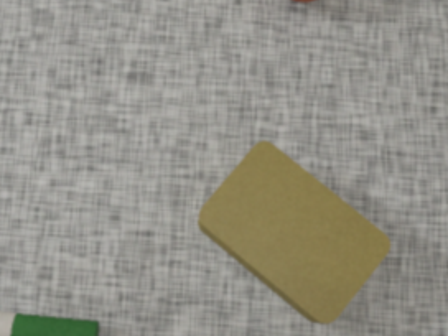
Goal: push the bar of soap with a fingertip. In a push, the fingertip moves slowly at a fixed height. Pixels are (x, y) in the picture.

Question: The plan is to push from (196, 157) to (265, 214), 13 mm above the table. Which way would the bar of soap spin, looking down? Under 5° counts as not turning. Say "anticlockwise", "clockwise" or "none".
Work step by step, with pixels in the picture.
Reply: In the picture, it goes mostly right.
The center of mass is at (290, 233).
The push's line passes through the center of mass.
Pushing right, through the center of mass, slides it with almost no turn.
Answer: none
